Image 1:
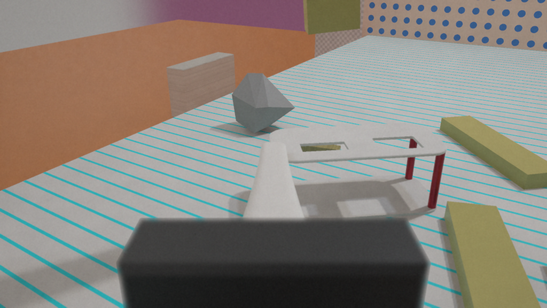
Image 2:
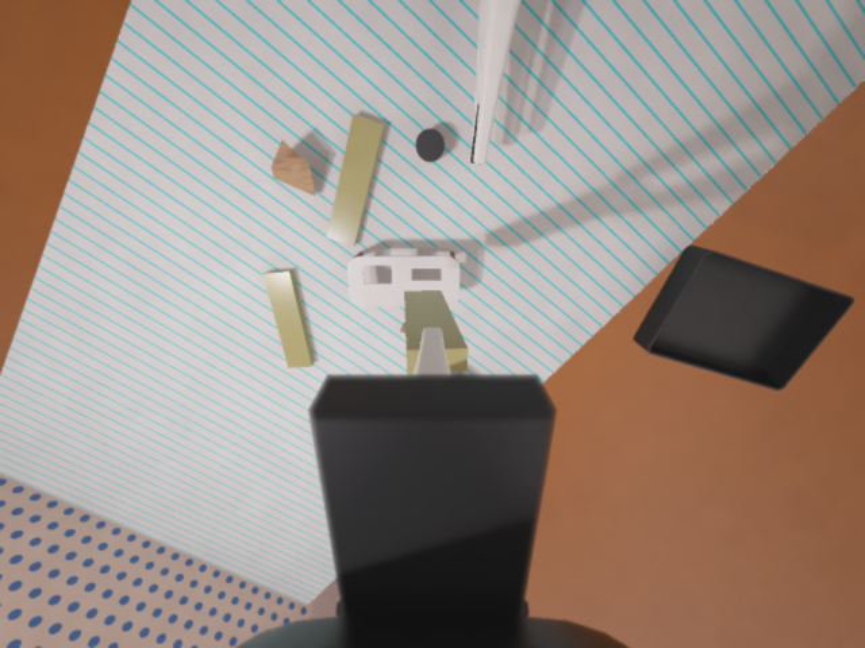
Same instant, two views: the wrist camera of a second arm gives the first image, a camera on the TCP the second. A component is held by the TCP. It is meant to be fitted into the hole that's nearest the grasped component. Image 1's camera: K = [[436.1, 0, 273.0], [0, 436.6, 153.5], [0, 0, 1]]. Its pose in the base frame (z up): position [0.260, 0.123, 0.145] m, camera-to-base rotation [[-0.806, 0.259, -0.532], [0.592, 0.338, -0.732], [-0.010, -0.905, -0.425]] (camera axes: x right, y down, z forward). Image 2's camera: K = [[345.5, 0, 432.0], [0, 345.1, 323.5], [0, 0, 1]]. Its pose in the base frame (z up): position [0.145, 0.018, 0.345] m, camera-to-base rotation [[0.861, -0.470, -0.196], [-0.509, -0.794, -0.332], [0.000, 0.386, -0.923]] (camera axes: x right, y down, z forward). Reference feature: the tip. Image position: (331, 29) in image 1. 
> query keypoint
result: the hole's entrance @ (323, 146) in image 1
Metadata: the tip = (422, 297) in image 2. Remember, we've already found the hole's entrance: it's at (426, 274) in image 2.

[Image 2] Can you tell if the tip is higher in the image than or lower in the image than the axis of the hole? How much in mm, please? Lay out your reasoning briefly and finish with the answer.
Tip at (422, 297), hole at (426, 274)
Gap along the axis ≈ 66.3 mm
Pushed straight in, it lands at (424, 274)
Its miss has a component of 0.0 px toward the bottom of the picture
Scale that way ≈ 1.08 px/mm
Offset = 0.0 / 1.08 = 0.0 mm
Answer: 0.0 mm
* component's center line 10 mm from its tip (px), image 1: (331, 9)
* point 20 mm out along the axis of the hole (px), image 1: (325, 114)
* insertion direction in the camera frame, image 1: [0.01, 0.90, 0.43]
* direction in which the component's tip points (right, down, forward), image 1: [0.09, 0.87, 0.49]
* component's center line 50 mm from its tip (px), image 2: (427, 319)
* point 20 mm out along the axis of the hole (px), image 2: (425, 280)
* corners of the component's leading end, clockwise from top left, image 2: (404, 290), (441, 290), (440, 304), (404, 305)
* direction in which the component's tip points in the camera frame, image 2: [-0.09, -0.33, 0.94]
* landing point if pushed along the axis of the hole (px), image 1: (326, 146)
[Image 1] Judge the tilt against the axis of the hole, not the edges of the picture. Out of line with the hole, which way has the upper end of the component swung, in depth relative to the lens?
Toward the lens
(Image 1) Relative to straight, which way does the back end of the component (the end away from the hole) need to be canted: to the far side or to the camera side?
Far side
